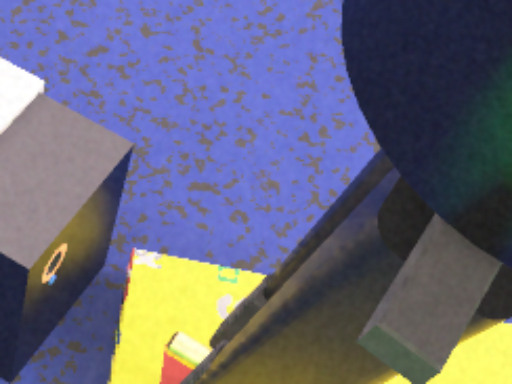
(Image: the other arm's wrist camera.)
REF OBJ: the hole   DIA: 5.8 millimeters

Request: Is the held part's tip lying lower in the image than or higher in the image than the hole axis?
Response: Lower
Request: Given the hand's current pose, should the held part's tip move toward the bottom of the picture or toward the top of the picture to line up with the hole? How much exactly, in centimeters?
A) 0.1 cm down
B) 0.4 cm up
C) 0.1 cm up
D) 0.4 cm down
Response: C
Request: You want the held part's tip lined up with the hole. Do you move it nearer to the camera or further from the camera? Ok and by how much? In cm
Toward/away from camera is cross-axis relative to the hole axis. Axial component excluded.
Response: Nearer, 1.4 cm
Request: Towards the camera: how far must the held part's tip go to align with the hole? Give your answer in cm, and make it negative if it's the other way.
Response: 1.4
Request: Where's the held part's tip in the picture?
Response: (170, 340)
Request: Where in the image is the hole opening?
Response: (54, 263)
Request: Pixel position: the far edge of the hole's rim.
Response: (57, 264)
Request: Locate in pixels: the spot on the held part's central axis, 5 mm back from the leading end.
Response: (191, 353)
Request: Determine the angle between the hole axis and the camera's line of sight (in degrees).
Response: 76 deg
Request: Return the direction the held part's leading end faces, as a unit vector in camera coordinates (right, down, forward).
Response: [-0.81, -0.50, 0.30]
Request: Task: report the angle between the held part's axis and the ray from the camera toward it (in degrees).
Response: 84 deg
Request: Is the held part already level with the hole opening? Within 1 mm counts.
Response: No
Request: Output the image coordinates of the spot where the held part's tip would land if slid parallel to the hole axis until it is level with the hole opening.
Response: (64, 277)
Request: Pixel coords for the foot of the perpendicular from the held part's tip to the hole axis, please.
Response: (165, 329)
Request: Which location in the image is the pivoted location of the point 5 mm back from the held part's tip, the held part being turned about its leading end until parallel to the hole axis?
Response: (191, 352)
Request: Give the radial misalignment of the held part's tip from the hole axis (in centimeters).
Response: 1.4 cm
